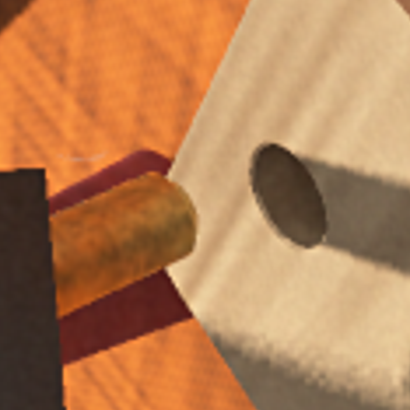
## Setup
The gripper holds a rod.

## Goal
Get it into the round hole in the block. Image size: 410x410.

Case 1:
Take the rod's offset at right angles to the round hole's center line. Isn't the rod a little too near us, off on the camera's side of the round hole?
No
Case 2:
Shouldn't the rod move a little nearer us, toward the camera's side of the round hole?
Yes
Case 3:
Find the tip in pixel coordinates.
[180, 208]
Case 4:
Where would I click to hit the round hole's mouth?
[287, 198]
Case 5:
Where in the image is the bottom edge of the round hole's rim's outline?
[311, 249]
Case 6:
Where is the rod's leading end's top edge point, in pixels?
[167, 181]
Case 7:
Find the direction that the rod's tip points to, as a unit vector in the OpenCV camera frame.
[0.87, -0.34, 0.35]
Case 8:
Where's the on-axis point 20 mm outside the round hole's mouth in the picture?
[101, 281]
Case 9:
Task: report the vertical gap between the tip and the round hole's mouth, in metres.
0.0073
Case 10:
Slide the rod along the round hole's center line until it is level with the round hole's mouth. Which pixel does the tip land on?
[244, 180]
